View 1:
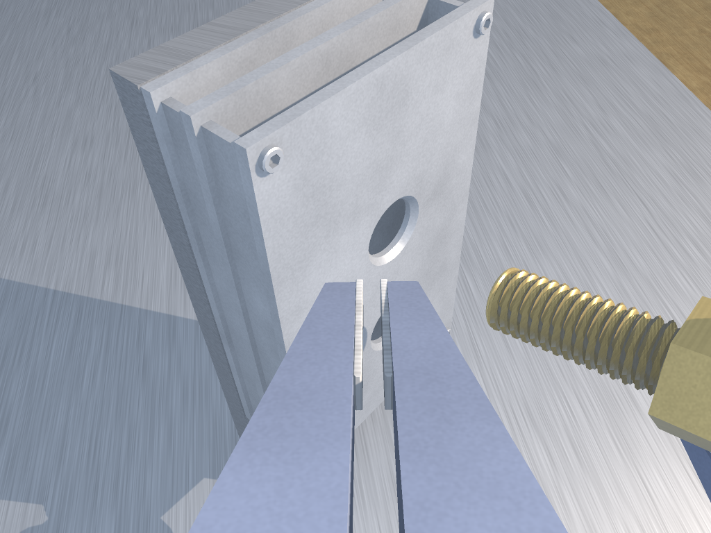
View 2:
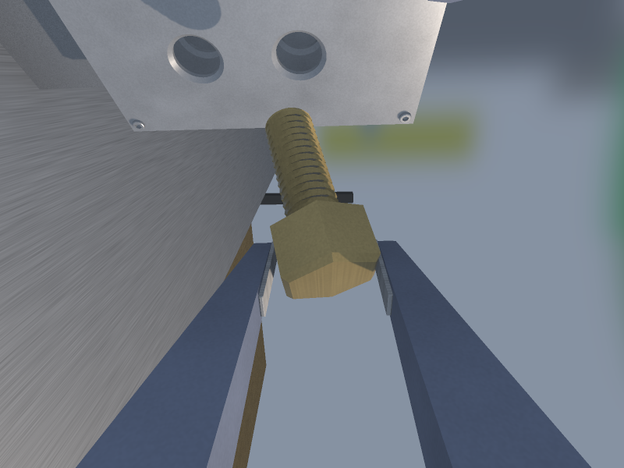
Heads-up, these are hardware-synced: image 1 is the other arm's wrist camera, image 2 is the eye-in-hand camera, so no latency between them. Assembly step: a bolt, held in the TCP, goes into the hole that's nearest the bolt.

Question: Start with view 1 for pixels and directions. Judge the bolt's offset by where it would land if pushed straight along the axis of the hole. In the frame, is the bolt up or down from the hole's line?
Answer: It's down from the line in the frame.

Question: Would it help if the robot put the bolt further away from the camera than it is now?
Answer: No

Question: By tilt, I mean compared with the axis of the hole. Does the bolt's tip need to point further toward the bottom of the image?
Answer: No

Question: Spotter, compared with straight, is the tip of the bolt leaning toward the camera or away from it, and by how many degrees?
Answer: Away from the camera, 10°

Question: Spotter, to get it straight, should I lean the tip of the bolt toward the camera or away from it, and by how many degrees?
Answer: Toward the camera, 10°

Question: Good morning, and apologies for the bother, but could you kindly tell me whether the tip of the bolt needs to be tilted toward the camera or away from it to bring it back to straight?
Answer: Toward
